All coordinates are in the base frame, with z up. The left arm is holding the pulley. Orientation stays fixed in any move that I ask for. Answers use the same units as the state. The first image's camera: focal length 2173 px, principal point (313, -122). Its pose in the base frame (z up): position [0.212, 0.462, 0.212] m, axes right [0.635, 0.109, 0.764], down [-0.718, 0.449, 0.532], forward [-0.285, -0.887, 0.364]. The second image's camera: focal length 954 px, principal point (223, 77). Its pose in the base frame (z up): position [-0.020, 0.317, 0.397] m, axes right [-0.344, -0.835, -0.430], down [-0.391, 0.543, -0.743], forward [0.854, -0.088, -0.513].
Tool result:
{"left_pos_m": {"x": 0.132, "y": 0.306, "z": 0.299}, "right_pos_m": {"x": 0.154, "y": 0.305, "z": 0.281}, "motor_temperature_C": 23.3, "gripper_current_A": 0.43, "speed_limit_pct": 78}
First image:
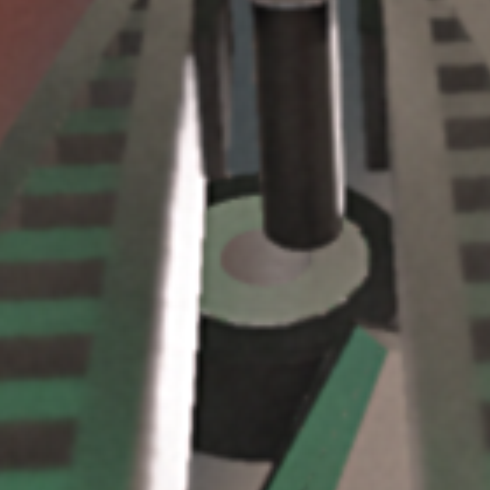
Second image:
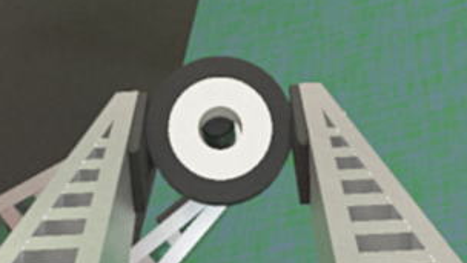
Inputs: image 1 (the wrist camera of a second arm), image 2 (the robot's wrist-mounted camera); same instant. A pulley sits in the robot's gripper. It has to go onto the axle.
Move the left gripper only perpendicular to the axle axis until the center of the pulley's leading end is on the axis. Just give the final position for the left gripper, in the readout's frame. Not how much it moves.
{"x": 0.134, "y": 0.305, "z": 0.302}

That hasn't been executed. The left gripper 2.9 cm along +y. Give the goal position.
{"x": 0.132, "y": 0.335, "z": 0.299}

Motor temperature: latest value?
23.3 C
